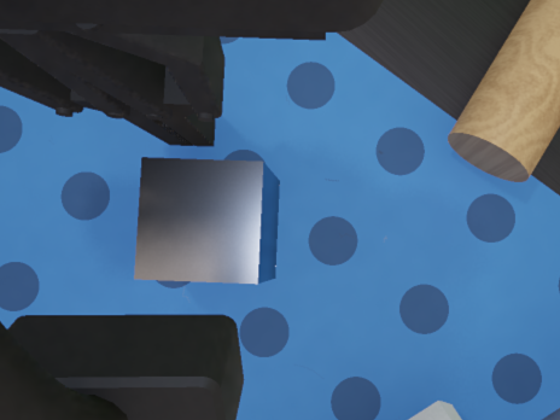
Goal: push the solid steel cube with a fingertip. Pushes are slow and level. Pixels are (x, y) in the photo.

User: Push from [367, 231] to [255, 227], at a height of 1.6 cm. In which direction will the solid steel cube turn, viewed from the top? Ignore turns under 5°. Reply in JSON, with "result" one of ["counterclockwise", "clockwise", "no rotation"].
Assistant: {"result": "no rotation"}
